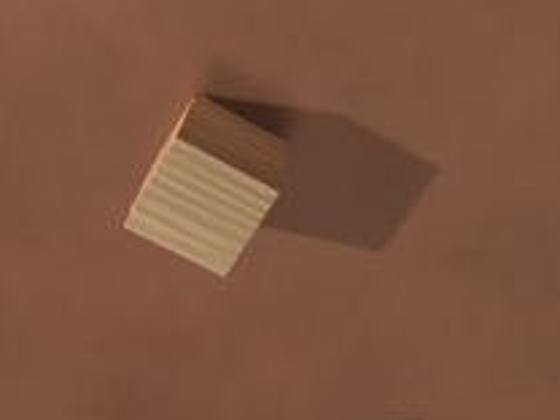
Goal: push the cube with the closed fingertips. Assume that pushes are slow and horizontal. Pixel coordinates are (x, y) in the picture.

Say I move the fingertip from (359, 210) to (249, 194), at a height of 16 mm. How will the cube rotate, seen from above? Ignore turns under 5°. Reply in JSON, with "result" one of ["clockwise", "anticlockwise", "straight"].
{"result": "straight"}
